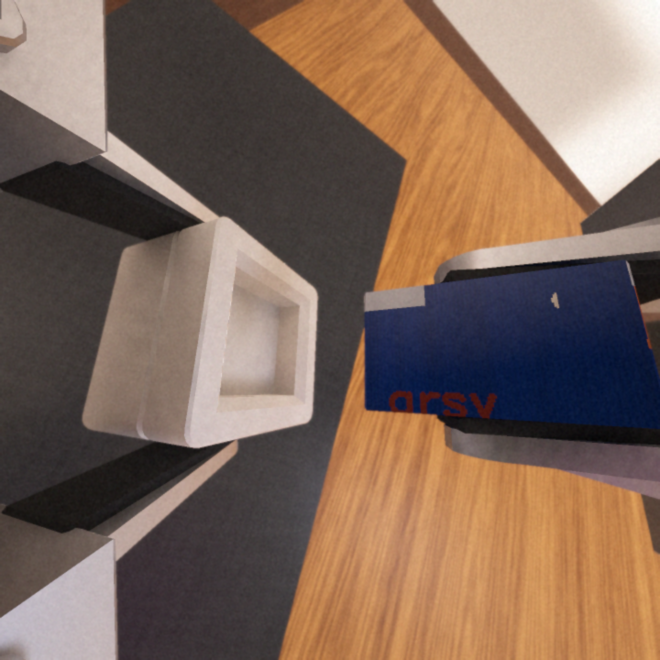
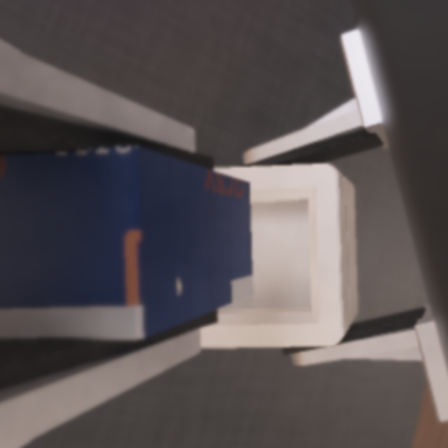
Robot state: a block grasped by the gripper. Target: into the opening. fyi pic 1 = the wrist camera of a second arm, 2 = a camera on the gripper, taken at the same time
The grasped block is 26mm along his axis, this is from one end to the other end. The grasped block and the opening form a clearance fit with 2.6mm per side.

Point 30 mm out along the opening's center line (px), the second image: (155, 271)
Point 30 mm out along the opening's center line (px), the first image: (459, 329)
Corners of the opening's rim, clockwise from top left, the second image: (193, 201), (306, 197), (309, 313), (196, 315)
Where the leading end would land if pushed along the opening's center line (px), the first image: (277, 358)
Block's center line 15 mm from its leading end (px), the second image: (130, 242)
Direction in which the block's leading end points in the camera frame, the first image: [-0.92, 0.07, 0.39]
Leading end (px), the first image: (377, 356)
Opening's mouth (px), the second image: (250, 257)
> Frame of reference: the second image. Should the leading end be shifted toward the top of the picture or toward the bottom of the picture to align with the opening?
Down
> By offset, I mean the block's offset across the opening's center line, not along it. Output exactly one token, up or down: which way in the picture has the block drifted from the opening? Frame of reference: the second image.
up
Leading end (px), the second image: (198, 239)
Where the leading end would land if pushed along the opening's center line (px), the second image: (246, 238)
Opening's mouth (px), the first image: (277, 339)
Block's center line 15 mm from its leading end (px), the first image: (490, 353)
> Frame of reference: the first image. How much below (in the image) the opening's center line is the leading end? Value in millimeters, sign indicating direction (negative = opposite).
+3.4
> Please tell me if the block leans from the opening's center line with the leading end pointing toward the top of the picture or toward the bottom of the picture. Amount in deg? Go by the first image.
0 deg
